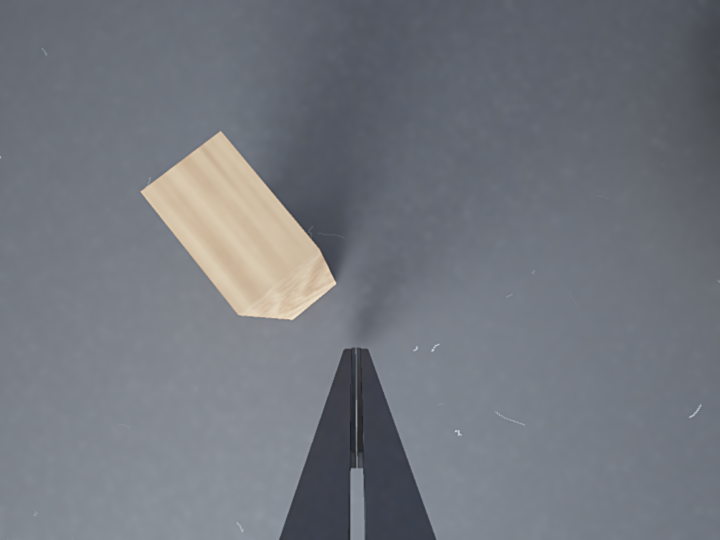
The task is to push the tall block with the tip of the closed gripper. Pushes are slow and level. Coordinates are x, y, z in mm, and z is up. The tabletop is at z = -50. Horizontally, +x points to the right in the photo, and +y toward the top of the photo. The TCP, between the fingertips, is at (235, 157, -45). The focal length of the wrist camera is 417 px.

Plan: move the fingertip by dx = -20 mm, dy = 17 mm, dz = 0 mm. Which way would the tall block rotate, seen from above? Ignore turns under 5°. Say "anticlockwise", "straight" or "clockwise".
clockwise
